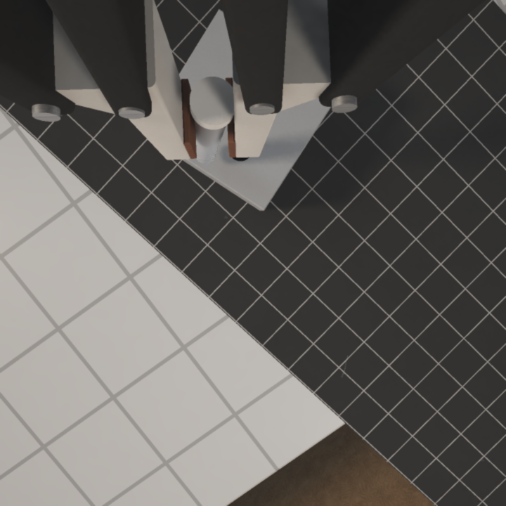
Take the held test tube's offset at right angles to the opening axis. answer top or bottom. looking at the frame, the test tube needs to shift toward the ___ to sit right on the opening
top
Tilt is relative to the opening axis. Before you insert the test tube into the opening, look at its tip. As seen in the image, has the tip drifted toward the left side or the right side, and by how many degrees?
The left side, 6 degrees
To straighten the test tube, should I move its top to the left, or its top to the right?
Top to the left
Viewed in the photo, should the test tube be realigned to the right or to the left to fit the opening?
Right
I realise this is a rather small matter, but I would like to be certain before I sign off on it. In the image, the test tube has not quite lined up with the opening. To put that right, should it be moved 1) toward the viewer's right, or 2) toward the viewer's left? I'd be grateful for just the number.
1
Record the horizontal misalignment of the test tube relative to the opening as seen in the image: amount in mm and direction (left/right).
14.9 mm left
